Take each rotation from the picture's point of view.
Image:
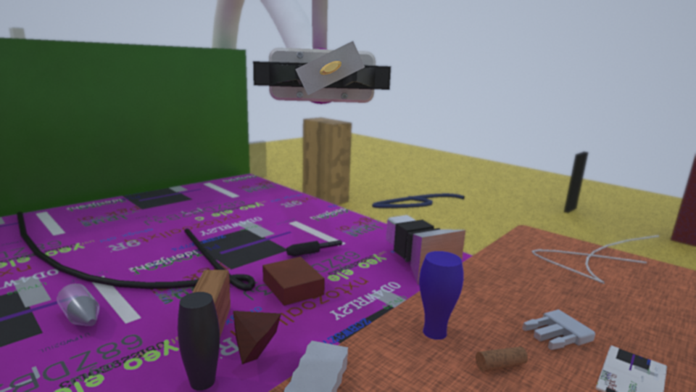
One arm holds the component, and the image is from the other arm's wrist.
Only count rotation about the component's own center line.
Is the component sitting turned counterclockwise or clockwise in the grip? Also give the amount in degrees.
27.2° counterclockwise

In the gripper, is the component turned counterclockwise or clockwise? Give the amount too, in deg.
27.2° counterclockwise
